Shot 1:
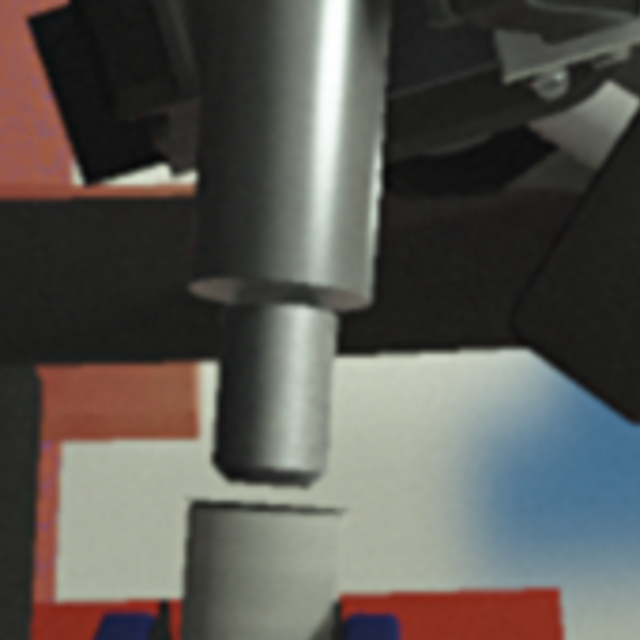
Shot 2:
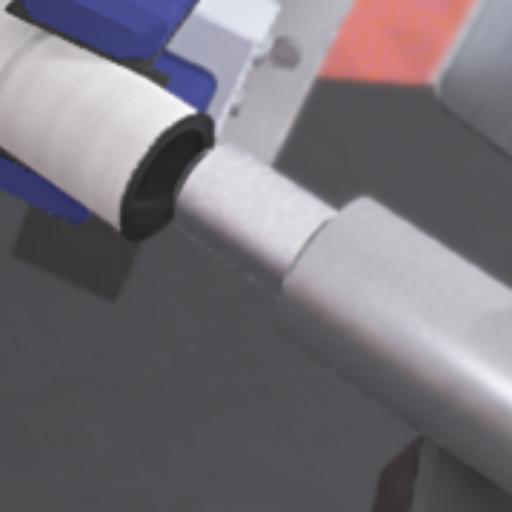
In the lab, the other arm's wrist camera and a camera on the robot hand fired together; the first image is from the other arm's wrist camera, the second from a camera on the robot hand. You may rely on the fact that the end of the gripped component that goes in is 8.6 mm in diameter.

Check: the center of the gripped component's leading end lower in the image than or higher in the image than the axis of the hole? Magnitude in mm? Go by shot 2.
higher, 1.1 mm
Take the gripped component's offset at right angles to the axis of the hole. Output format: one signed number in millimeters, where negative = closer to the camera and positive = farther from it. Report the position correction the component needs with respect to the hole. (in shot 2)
-1.7
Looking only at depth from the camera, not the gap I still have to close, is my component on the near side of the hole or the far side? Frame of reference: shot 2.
It's on the far side.
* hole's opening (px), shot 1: (266, 505)
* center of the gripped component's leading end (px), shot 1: (268, 486)
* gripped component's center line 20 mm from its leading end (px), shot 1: (285, 213)
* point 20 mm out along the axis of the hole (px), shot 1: (285, 238)
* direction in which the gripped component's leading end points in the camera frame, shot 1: [-0.07, 1.00, 0.05]
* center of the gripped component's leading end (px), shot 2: (195, 179)
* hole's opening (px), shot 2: (168, 177)
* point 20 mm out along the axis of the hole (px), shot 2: (359, 304)
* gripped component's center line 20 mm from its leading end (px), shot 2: (385, 307)
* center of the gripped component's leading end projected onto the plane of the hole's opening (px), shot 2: (182, 170)
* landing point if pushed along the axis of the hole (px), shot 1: (266, 506)
